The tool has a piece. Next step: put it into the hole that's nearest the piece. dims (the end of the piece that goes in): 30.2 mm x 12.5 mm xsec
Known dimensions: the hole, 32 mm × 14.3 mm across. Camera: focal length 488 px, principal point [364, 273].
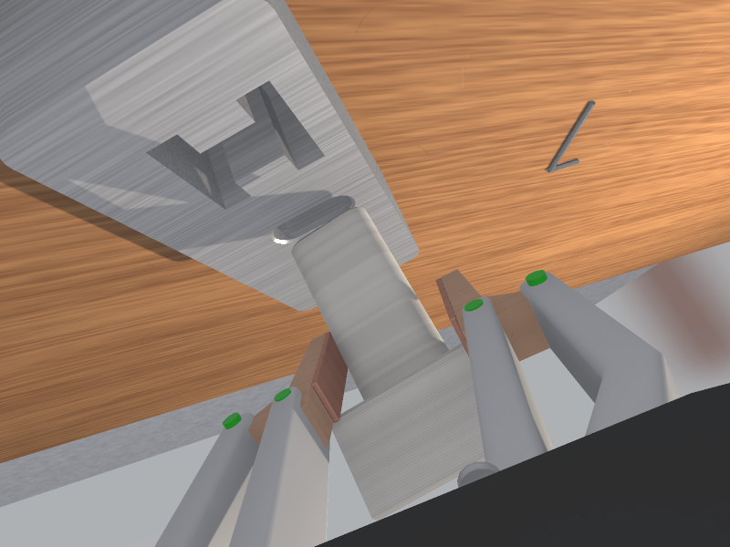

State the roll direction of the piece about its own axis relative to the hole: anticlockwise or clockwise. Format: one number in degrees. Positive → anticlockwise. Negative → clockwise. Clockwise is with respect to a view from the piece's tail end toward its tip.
0.4

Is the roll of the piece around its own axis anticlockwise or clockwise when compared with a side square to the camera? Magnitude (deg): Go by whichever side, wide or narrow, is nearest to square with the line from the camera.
anticlockwise, 9.0°

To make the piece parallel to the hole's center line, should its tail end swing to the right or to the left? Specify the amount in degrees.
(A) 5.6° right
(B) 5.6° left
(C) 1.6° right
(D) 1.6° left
B

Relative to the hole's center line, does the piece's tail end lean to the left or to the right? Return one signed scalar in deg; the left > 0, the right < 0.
-5.6

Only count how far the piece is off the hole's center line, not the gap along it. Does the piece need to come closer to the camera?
No.

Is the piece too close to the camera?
Yes.

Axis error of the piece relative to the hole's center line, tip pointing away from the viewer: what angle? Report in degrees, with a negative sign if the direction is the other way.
1.3
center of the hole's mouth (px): [313, 220]
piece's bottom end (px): [327, 230]
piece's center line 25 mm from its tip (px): [359, 288]
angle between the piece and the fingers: 55.1°
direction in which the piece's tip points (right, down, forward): [-0.45, -0.81, 0.39]
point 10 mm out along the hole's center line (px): [322, 243]
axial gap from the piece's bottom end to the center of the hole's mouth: 9 mm
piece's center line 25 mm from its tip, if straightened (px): [352, 292]
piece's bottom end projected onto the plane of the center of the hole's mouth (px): [319, 209]
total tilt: 5.8°
